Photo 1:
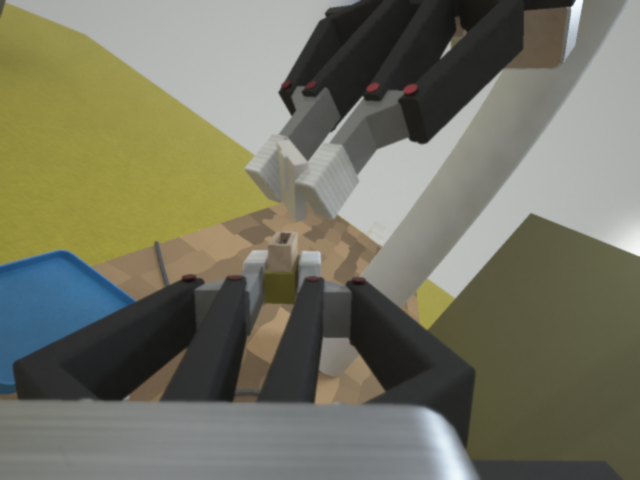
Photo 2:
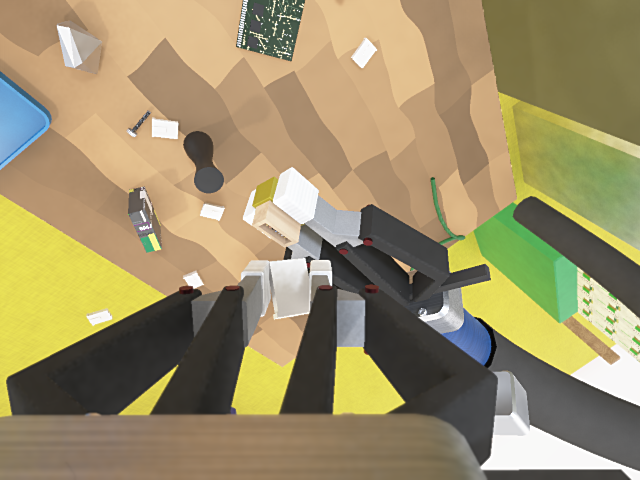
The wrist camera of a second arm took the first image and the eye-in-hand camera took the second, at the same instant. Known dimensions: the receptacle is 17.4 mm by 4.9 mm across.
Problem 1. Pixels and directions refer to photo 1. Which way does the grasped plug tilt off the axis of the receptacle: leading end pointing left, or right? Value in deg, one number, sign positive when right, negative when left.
+1
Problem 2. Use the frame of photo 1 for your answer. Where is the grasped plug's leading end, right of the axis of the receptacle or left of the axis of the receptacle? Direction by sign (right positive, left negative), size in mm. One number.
+3.9
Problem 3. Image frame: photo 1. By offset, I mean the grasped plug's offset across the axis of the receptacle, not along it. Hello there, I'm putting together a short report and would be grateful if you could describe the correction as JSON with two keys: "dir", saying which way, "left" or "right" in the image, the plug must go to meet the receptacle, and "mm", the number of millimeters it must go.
{"dir": "left", "mm": 3.9}
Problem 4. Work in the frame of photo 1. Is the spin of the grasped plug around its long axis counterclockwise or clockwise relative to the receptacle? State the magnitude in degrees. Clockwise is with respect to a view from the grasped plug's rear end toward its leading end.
Counterclockwise, 27°
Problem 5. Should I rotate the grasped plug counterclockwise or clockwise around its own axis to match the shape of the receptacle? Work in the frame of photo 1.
Clockwise
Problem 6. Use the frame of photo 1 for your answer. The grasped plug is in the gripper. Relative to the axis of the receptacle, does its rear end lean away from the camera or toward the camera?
Toward
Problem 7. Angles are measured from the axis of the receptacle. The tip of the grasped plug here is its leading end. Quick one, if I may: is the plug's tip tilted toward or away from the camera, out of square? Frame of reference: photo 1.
Away
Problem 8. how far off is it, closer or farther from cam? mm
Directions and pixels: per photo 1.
closer, 5.7 mm
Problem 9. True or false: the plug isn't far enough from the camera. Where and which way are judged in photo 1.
True
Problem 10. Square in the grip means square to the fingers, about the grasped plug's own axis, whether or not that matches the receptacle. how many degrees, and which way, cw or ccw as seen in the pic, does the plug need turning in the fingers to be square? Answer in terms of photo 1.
25° ccw
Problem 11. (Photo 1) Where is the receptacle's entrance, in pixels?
(283,237)
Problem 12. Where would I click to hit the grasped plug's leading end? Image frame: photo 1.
(293,209)
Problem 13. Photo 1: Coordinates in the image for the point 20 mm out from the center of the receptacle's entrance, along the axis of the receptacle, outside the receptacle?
(282,189)
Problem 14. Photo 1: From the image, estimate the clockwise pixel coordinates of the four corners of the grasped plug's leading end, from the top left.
(280,198), (290,196), (306,220), (295,222)
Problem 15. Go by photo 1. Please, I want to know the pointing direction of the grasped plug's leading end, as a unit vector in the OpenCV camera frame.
[-0.03, 0.76, 0.65]
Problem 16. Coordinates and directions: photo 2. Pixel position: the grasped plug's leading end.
(285,260)
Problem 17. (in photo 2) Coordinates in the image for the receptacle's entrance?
(275,234)
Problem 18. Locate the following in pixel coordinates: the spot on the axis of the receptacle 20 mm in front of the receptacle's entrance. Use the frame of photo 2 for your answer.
(268,271)
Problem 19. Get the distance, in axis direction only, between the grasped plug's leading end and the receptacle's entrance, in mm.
13.2 mm
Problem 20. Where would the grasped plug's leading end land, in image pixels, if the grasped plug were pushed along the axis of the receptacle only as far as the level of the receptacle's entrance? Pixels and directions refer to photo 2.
(290,236)
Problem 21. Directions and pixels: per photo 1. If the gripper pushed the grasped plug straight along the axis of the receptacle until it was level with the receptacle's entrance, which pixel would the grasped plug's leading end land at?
(293,241)
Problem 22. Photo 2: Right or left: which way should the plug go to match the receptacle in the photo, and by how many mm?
Left, 6.9 mm
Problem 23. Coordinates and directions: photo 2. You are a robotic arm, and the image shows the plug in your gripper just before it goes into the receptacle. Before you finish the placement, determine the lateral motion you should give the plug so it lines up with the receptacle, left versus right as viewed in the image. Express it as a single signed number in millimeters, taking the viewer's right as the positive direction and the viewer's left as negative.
-6.9 mm
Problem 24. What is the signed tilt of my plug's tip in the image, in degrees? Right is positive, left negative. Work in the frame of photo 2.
-20°
